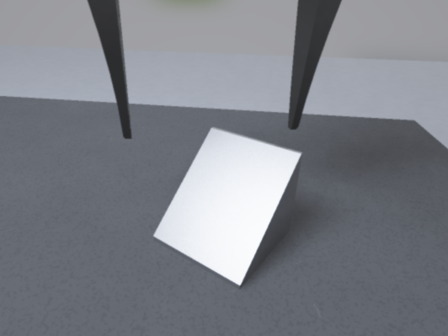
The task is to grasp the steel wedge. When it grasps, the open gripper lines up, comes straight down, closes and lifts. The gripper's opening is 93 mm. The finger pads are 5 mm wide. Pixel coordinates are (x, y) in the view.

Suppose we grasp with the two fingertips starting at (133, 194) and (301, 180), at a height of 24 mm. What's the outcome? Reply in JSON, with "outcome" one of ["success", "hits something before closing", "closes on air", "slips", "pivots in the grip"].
{"outcome": "slips"}
